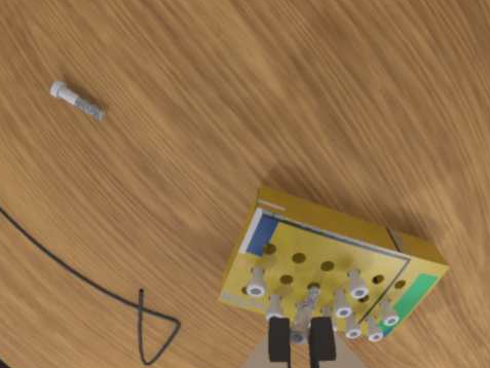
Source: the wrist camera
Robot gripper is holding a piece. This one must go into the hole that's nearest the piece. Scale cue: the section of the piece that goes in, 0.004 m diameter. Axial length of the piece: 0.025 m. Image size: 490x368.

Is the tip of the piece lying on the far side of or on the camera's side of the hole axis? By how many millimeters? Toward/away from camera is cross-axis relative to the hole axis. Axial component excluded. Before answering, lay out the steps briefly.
Leading end at [314, 290], hole at [313, 287]
Gap along the axis ≈ 1.6 mm
Pushed straight in, it lands at [314, 287]
Its miss has a component of 0.7 px away from the camera
Scale that way ≈ 1.85 px/mm
Offset = 0.7 / 1.85 = 0.4 mm
Answer: Far side, 0.4 mm
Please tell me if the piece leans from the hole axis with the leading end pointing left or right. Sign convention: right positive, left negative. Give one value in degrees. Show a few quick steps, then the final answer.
Leading end at [314, 290]
20 mm back along its center line: [301, 327]
If it were straight, that would be at [319, 334]
The difference has a component of 17.4 px left
At about 3.21 px/mm, that's 17.4 / 3.21 = 5.4 mm
Its rear end leans asin(5.4 / 20) = 16° that way, so its leading end points right
Answer: 16
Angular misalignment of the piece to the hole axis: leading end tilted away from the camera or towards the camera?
Away
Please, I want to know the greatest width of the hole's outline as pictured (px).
13 px
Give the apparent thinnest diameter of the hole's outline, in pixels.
9 px
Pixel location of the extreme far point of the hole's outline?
[314, 291]
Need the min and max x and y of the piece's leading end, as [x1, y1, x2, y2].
[309, 286, 320, 294]
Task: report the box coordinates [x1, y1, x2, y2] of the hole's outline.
[307, 282, 320, 291]
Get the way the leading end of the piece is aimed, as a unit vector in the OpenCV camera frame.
[0.32, -0.22, 0.92]
